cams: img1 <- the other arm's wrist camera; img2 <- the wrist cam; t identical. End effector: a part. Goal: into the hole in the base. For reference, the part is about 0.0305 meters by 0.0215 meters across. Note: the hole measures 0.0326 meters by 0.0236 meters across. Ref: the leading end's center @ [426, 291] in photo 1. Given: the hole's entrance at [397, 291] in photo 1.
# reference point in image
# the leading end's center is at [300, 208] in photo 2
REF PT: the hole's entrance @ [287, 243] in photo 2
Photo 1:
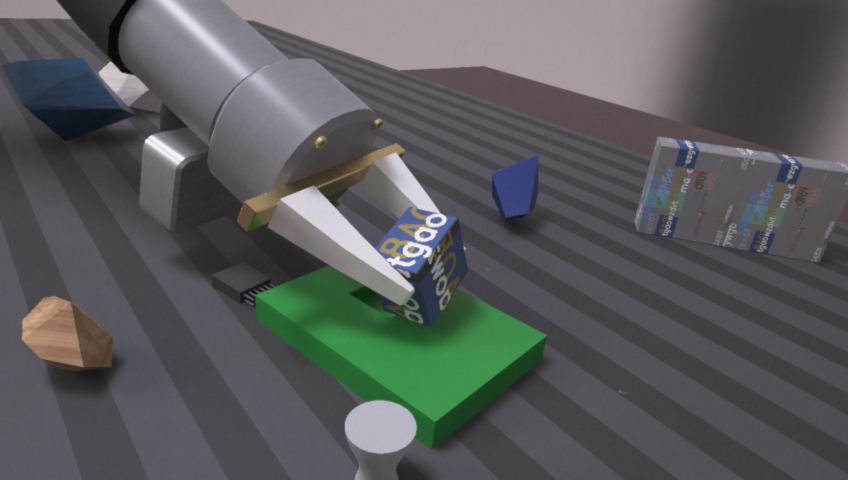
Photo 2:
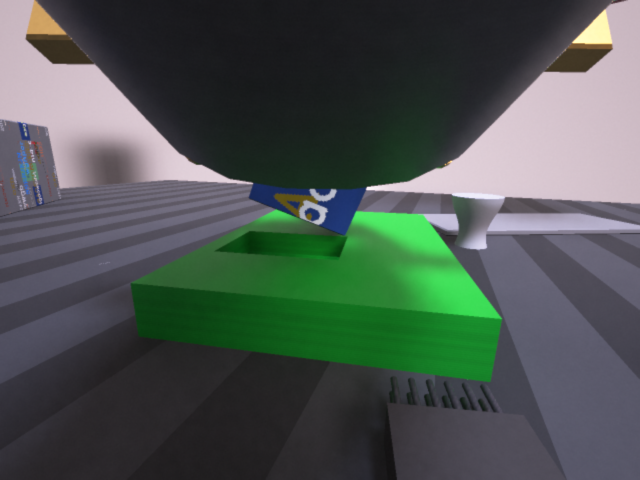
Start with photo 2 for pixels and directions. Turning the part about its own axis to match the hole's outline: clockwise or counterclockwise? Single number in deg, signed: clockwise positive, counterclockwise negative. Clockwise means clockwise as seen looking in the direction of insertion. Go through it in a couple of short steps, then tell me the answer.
Across its leading end, its midline runs from [257, 191] to [341, 225]
Matched to the hole, that would run from [259, 190] to [341, 227]
So it's rolled about 11° counterclockwise
Answer: 11
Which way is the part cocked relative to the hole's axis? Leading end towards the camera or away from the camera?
Away
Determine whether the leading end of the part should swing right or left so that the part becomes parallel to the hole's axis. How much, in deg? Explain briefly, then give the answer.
Leading end at [300, 208]
10 mm back along its center line: [311, 180]
If it were straight, that would be at [299, 177]
The difference has a component of 11.1 px right
At about 3.14 px/mm, that's 11.1 / 3.14 = 3.5 mm
Its top leans asin(3.5 / 10) = 20° that way, so its leading end points left
Answer: Right, 20°
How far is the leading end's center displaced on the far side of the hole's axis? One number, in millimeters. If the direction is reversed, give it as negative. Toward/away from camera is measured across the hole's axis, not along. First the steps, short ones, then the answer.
Photo 2: leading end at [300, 208], hole at [287, 243]
Photo 1: leading end at [426, 291], hole at [397, 291]
Let g be the gap along the axis, d the offset away from photo 2's camera, and s the offset to the right in photo 2
s ≈ 4.0 mm
In photo 2 it looks 11.2 mm out along the axis: 0.96 g + 0.27 d - 0.01 s = 11.2
In photo 1 it looks 11.7 mm across the axis (right is positive): 0.9 d - 0.44 s = 11.7
Solving: g = 7.5 mm, d = 15.0 mm
Answer: 15.0
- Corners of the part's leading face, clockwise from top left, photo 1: [423, 260], [467, 272], [431, 326], [385, 311]
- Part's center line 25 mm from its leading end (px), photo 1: [414, 245]
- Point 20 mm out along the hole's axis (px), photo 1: [400, 248]
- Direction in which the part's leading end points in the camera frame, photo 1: [0.18, 0.73, 0.66]
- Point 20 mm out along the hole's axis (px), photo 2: [286, 171]
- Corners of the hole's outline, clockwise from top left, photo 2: [213, 251], [249, 230], [347, 236], [338, 260]
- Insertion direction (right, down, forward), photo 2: [-0.01, 0.97, 0.26]
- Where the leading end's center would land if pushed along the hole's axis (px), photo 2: [300, 231]
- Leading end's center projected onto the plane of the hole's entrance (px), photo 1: [425, 307]
